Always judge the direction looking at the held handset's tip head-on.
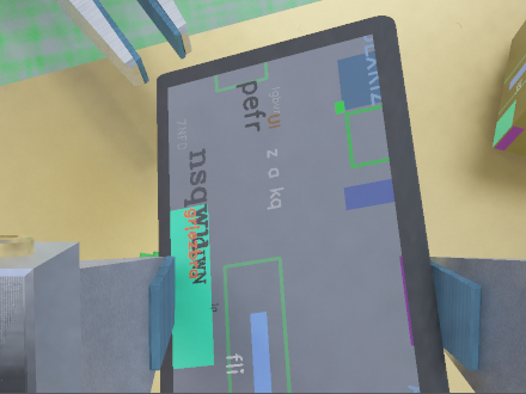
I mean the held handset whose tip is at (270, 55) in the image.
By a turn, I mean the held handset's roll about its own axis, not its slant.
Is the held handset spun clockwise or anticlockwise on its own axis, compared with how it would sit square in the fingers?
clockwise
